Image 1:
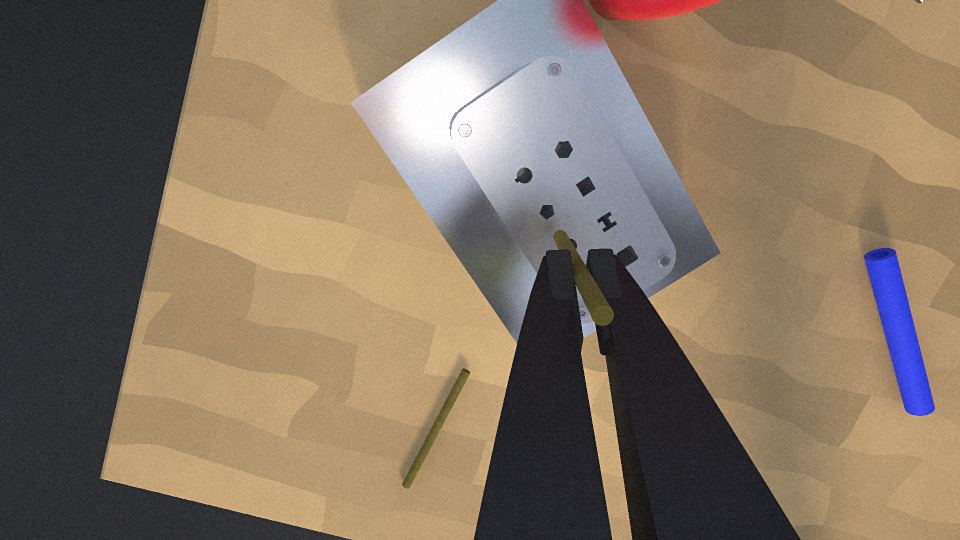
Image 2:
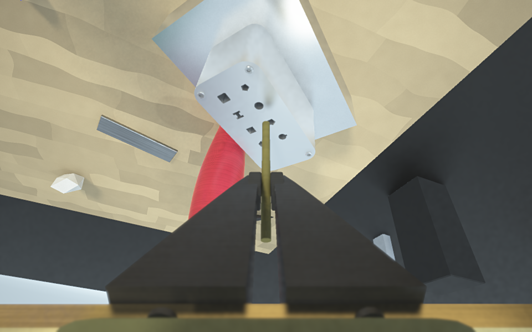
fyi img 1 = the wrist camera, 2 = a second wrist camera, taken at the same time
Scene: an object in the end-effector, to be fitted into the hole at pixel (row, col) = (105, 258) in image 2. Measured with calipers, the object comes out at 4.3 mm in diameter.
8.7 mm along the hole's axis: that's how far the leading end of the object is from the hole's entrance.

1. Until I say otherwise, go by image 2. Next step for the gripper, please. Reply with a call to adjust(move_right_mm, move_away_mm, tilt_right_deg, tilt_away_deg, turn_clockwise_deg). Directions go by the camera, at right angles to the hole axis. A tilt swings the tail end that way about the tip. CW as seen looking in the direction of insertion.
adjust(-5.3, -4.8, -4, 1, 0)
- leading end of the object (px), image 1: (560, 236)
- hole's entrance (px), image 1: (568, 246)
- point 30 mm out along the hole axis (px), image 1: (591, 270)
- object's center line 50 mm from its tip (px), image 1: (586, 285)
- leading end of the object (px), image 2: (266, 123)
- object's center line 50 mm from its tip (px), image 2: (266, 198)
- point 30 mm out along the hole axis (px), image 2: (253, 143)
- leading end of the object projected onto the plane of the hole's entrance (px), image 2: (267, 113)
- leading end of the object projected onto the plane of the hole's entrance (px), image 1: (554, 231)
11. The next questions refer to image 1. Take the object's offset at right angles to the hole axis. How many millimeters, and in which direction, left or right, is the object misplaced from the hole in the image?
4.9 mm, left
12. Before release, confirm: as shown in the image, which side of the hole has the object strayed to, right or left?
Left
